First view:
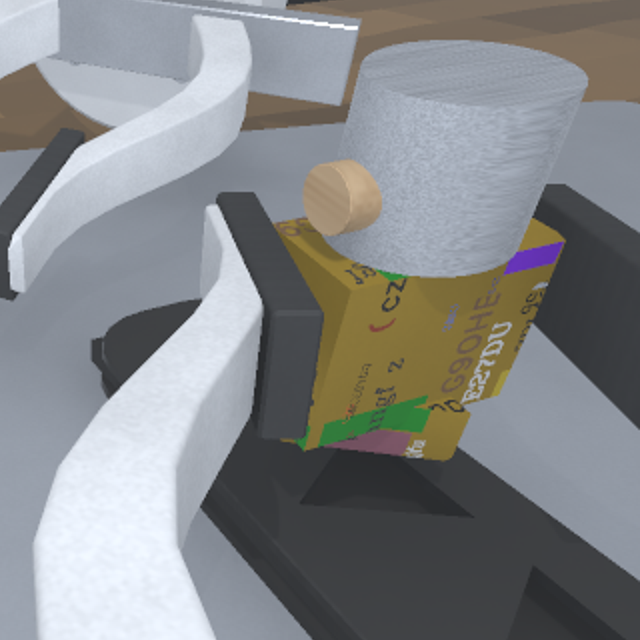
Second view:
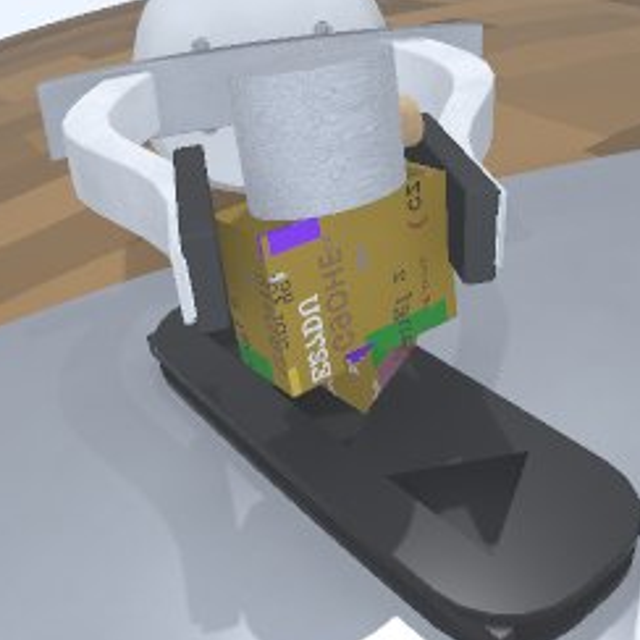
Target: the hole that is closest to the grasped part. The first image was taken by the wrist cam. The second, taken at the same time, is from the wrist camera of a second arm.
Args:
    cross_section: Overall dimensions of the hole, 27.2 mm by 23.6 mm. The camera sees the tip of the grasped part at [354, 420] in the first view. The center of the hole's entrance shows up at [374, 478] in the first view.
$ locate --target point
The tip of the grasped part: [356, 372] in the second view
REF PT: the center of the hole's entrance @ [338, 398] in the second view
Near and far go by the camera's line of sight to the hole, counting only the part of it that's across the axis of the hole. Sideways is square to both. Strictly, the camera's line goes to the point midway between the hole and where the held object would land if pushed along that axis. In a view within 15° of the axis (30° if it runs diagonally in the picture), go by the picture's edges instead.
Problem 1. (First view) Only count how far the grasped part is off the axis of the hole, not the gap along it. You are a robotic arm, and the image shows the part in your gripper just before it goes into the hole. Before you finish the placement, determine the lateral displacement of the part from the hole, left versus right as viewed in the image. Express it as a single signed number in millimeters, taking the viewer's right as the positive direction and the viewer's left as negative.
-5.1 mm
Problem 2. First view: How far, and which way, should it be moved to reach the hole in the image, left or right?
5.1 mm right
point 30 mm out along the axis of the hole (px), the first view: [413, 328]
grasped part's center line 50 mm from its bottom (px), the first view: [446, 146]
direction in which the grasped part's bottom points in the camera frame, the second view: [0.06, 0.79, 0.61]
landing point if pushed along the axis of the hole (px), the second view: [360, 407]
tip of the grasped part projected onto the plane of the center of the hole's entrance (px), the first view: [345, 460]
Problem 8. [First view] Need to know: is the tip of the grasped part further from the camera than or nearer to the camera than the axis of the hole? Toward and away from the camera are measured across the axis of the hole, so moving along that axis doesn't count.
further
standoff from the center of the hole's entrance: 8.7 mm
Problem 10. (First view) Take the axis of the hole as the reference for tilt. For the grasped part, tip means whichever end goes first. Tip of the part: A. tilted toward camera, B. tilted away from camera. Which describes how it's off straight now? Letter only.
B
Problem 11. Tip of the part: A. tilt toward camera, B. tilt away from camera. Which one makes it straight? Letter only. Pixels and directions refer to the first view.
A
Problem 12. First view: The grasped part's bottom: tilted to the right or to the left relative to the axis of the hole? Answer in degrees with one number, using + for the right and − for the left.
-4
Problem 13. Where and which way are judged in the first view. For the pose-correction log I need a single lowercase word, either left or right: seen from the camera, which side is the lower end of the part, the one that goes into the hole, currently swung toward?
left
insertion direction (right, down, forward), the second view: [-0.01, 0.75, 0.66]
